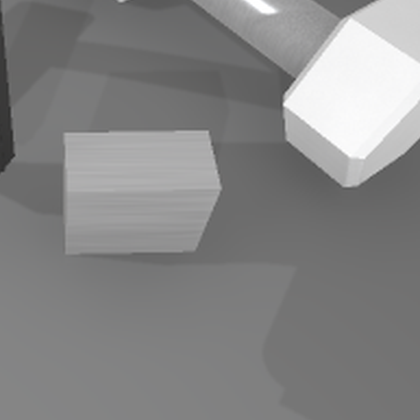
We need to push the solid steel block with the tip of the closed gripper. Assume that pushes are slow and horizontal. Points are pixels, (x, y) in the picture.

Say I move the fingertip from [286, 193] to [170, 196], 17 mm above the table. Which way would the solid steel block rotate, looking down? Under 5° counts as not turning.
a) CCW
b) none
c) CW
b

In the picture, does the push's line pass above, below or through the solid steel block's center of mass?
Through it

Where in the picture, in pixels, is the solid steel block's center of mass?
[133, 195]
